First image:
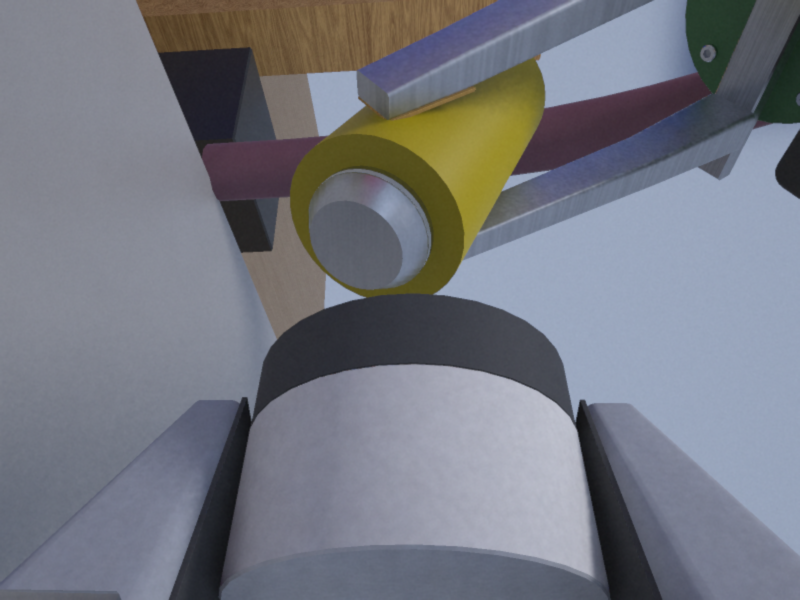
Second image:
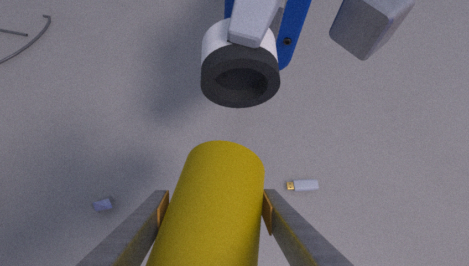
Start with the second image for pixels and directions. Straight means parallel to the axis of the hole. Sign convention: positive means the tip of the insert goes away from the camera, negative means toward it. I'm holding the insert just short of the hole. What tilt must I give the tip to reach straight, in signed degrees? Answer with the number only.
-22.2
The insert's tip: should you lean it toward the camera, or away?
toward
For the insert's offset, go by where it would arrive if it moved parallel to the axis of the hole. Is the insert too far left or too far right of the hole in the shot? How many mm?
Left, 6.5 mm
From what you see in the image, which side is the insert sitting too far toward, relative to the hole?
The left
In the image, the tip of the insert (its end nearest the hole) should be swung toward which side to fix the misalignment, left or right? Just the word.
left
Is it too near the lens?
No
